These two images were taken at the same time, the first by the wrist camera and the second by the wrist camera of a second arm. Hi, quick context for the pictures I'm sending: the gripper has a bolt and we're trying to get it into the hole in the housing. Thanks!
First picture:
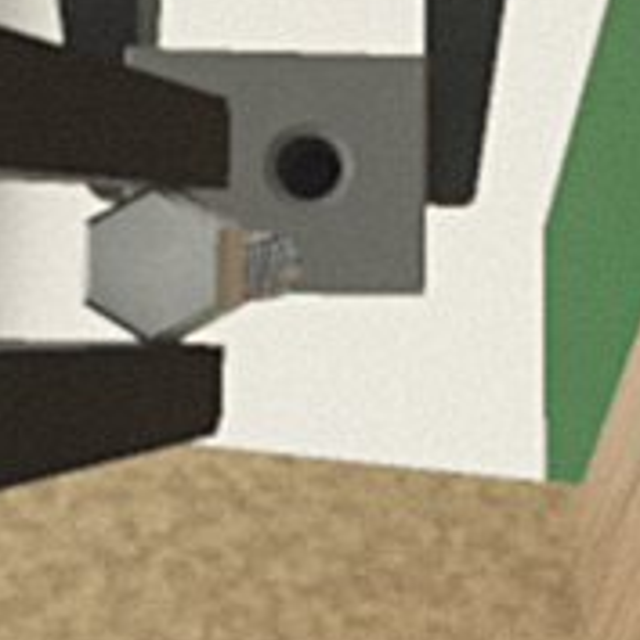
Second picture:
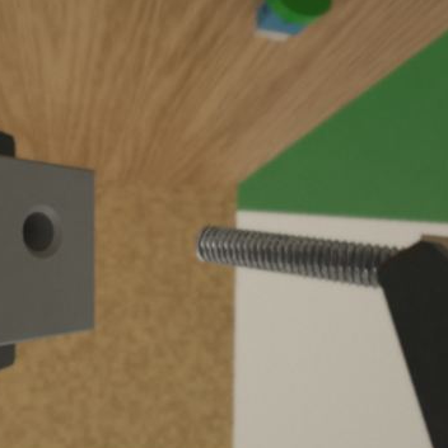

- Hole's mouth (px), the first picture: (308, 166)
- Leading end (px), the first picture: (268, 267)
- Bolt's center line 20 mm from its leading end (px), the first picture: (215, 266)
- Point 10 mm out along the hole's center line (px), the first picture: (303, 160)
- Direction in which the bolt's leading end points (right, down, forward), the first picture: [0.01, -0.02, 1.00]
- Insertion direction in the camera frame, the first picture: [-0.12, -0.02, 0.99]
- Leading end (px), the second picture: (205, 243)
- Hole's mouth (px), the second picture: (42, 231)
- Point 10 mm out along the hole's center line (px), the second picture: (83, 230)
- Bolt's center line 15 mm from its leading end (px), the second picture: (294, 255)
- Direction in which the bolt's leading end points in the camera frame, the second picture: [-0.76, -0.12, 0.64]
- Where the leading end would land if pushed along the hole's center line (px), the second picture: (86, 244)
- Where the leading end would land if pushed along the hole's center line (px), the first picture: (287, 268)
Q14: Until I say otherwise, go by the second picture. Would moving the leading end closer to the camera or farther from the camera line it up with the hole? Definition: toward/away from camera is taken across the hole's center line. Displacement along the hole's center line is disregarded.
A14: Closer
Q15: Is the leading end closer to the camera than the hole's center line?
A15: No
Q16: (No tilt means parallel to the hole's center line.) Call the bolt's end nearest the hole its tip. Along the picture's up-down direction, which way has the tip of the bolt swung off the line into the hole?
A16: Upward
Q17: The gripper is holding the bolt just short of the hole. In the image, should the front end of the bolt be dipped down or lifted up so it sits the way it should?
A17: down
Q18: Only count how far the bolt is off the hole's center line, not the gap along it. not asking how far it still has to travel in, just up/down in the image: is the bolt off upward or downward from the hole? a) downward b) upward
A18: a
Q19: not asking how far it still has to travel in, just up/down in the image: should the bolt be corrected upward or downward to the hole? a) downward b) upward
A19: b
